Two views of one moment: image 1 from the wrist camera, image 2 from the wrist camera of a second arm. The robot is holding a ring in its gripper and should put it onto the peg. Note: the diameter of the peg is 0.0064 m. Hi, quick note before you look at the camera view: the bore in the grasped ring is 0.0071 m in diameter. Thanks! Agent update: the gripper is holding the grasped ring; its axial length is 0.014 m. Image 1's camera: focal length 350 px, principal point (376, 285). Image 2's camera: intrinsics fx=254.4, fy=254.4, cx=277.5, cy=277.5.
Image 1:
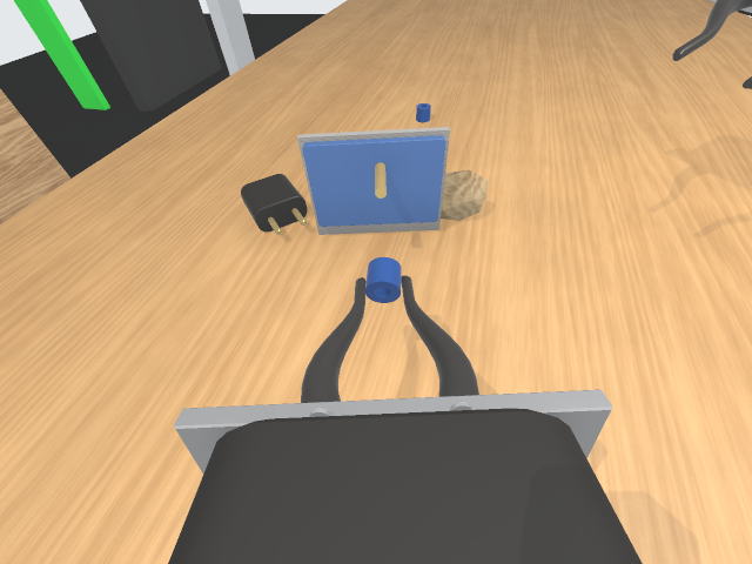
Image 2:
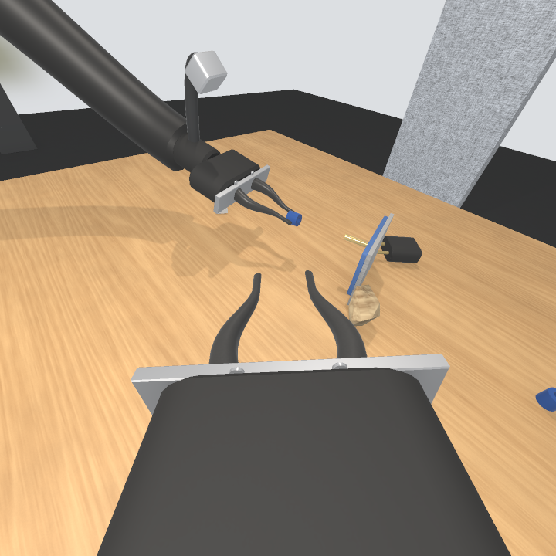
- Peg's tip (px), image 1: (380, 193)
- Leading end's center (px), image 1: (384, 268)
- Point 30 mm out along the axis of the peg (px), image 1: (381, 227)
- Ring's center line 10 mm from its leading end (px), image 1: (383, 285)
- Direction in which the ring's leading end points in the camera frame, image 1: [0.07, -0.78, 0.62]
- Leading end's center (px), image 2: (298, 220)
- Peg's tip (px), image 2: (344, 236)
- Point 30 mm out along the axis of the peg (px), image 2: (320, 227)
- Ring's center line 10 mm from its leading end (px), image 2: (291, 217)
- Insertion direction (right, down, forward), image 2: [0.85, 0.41, -0.32]
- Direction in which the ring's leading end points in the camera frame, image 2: [0.82, 0.41, -0.41]
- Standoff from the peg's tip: 57.6 mm
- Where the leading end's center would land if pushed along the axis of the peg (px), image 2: (344, 237)
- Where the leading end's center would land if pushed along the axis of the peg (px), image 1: (382, 194)
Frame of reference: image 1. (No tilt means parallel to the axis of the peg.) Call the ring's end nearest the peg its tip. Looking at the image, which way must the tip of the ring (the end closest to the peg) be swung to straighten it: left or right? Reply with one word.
left
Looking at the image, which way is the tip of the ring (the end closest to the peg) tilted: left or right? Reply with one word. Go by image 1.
right
